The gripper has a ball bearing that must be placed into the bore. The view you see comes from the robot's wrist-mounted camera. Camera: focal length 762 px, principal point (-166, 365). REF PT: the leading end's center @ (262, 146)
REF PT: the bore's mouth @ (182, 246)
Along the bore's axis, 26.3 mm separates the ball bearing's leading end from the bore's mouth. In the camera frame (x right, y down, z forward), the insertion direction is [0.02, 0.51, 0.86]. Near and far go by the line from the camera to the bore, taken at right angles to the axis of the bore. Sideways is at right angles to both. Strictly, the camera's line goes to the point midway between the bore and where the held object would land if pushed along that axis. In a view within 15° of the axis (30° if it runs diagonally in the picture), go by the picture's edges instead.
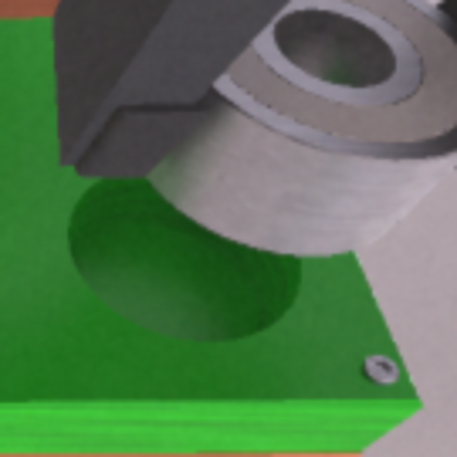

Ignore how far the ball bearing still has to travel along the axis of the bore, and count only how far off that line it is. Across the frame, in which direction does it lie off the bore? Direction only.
right
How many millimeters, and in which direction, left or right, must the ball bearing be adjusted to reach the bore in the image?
2.5 mm, left
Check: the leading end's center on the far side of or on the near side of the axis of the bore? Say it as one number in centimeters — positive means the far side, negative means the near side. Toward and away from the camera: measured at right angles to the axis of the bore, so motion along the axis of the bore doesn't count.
-0.31
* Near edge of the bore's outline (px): (135, 323)
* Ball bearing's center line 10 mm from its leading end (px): (305, 87)
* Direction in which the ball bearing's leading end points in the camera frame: [-0.05, 0.51, 0.86]
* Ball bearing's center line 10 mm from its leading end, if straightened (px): (299, 87)
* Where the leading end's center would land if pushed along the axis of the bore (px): (189, 265)
